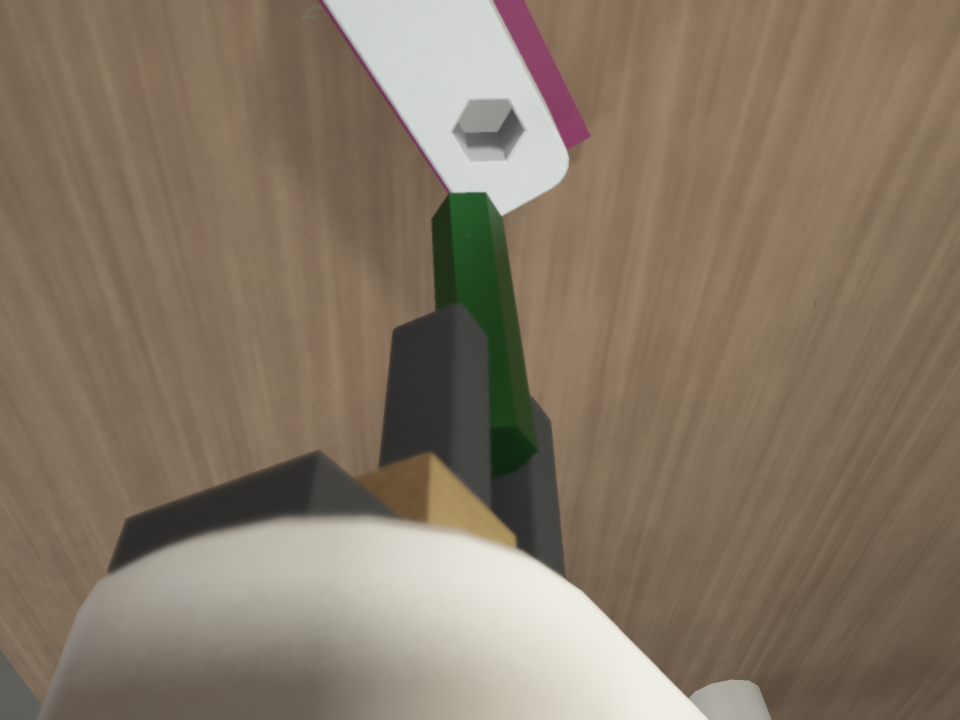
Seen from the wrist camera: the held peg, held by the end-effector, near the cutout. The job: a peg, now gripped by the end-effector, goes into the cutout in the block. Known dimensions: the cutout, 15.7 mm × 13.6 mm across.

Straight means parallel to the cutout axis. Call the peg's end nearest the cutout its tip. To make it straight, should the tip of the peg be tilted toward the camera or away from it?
The tip should be tilted 7° away from the camera.
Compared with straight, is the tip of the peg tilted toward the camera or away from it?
The tip is tilted 7° toward the camera.
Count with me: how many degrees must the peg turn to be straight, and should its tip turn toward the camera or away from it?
7 degrees, away from the camera.
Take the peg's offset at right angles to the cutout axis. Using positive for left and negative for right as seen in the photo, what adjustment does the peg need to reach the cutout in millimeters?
-8.1 mm
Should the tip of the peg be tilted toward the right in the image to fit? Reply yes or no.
no
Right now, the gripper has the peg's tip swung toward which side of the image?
Right
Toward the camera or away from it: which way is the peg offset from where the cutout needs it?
Away
